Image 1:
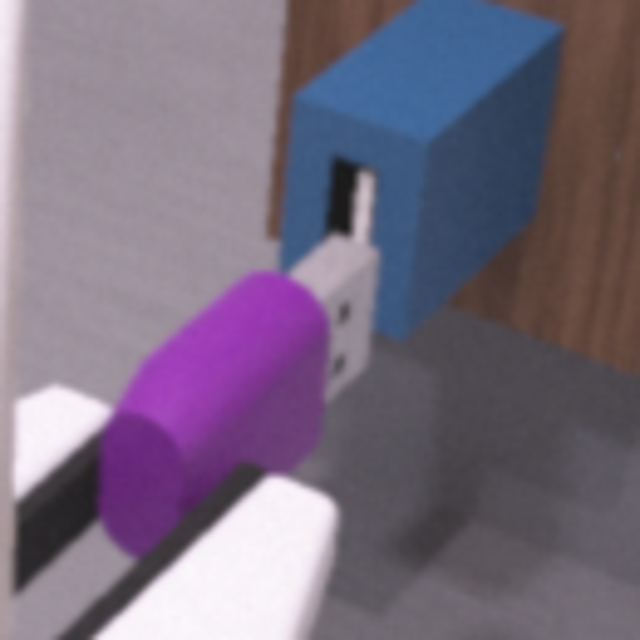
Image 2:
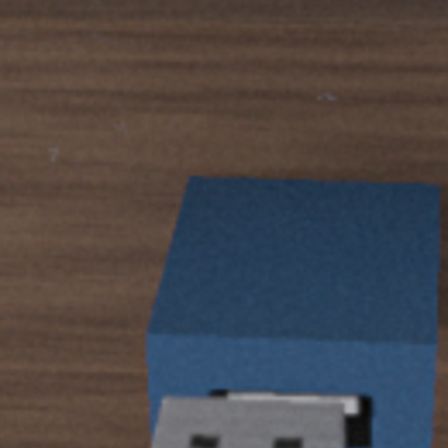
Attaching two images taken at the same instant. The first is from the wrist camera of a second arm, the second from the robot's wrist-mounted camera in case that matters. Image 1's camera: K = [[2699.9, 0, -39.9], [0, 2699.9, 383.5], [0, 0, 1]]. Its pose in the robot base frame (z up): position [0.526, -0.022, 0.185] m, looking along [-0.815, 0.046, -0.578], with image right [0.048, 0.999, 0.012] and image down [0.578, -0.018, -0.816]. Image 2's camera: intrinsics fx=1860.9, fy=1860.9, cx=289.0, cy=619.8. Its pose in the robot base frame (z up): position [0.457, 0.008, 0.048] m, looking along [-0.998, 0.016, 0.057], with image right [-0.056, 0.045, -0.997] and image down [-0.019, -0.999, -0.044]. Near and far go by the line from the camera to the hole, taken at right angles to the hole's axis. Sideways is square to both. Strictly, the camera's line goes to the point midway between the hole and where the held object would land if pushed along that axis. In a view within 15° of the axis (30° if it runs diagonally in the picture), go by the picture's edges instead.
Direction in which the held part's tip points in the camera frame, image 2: [0.07, -0.61, 0.79]
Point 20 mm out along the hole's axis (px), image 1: x=233, y=318
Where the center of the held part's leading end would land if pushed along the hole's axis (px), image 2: x=270, y=328
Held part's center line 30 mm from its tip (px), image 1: x=162, y=468
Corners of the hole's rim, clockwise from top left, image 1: x=332, y=153, x=378, y=170, x=365, y=285, x=320, y=268
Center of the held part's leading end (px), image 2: x=254, y=426
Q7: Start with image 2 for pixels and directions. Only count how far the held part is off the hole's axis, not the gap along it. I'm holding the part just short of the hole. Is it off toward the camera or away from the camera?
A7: It's off toward the camera.
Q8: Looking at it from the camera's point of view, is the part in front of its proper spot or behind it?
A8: front
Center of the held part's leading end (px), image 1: x=351, y=299
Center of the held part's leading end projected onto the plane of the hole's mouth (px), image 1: x=425, y=233
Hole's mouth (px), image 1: x=348, y=220
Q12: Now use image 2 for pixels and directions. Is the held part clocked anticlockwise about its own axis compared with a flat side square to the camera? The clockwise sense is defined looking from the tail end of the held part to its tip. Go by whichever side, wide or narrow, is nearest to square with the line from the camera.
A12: Yes
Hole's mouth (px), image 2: x=290, y=420
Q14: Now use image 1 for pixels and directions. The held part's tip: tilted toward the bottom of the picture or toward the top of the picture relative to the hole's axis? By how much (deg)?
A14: 0°
